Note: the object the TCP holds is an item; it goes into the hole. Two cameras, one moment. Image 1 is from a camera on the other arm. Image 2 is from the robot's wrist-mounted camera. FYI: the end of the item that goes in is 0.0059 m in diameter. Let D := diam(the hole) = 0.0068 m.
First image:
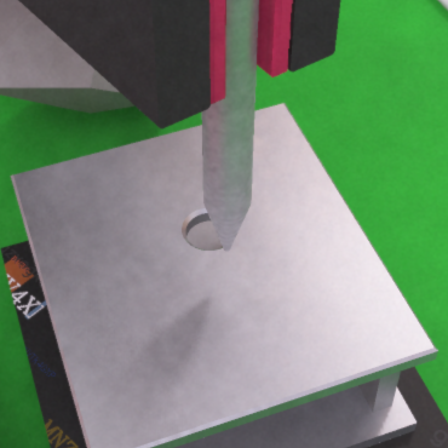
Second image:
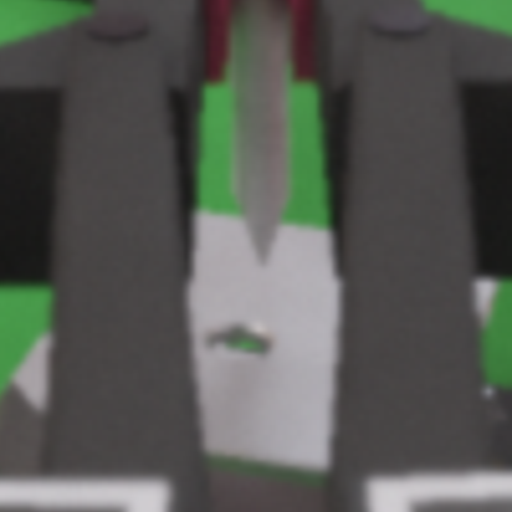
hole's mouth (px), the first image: [209, 228]
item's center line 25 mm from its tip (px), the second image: [259, 50]
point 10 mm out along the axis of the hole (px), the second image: [242, 256]
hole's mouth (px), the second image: [239, 340]

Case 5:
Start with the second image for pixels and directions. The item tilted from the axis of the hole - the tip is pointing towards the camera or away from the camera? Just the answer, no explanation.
away

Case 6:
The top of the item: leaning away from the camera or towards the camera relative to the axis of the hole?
towards
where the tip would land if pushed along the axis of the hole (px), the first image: [227, 272]
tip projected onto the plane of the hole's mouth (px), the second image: [261, 305]
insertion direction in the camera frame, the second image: [-0.04, 0.97, 0.23]

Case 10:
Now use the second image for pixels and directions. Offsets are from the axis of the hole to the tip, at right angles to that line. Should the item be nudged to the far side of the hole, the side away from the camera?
No

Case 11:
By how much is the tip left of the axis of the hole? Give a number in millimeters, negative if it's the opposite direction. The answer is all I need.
-2

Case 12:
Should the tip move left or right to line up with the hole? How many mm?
left, 2 mm
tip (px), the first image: [226, 248]

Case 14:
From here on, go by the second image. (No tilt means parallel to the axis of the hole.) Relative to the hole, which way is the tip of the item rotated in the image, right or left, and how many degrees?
Right, 3 degrees

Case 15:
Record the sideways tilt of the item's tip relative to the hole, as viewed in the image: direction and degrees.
Right, 3°
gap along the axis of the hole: 5 mm
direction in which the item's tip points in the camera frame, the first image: [0.01, 0.70, 0.71]
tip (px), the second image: [263, 264]
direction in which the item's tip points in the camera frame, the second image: [0.01, 0.97, 0.26]

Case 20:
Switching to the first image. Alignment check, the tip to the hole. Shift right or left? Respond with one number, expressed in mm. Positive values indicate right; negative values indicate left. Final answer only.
-2

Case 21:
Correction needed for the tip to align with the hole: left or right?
left
